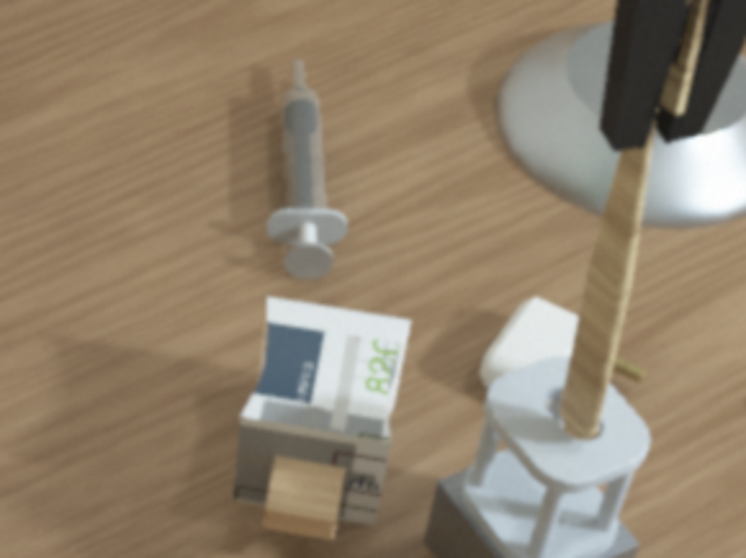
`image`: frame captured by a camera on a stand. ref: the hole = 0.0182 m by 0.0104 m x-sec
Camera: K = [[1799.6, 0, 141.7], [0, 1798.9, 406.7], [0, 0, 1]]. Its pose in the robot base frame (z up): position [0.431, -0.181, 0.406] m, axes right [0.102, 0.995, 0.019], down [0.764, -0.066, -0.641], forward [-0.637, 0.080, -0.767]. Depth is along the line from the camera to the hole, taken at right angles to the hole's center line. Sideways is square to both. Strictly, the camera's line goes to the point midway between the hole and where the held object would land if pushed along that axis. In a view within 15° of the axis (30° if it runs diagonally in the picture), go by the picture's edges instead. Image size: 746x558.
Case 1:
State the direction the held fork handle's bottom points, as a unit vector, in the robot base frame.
[0.14, 0.01, -0.99]
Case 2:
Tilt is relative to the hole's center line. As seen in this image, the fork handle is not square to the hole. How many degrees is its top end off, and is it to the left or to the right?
4 degrees, to the left
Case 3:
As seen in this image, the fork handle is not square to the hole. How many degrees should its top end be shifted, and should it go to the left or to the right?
4 degrees, to the right
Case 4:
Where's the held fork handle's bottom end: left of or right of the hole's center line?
Right
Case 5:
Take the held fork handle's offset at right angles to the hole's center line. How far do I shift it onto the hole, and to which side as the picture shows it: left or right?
1.8 mm to the left
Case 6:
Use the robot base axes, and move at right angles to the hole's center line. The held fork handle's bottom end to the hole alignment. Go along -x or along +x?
-x
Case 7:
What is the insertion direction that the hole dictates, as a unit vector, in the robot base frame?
[0.00, 0.00, -1.00]
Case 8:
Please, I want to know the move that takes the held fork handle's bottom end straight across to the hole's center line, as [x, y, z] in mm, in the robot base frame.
[-6.6, 1.5, 0.0]
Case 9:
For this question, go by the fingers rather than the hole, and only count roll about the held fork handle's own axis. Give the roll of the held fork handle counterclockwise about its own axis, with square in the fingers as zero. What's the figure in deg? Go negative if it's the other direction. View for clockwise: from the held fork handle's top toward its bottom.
+13
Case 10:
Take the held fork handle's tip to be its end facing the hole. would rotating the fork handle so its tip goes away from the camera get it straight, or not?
yes
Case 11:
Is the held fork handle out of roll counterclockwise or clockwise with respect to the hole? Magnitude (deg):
2° counterclockwise
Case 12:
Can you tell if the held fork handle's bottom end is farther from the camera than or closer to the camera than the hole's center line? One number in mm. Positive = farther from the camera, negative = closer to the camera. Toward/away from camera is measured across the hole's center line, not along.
-6.5
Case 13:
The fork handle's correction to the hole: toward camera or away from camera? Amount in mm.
Away from camera, 6.5 mm.
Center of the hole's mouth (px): [573, 413]
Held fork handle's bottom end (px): [575, 431]
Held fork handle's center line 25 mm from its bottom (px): [592, 352]
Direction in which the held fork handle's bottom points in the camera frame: [0.00, 0.74, 0.67]
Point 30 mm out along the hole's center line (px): [599, 331]
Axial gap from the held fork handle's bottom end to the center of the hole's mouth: 1.4 mm
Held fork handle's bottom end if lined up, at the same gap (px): [574, 409]
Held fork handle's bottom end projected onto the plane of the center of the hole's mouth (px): [574, 434]
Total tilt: 8°
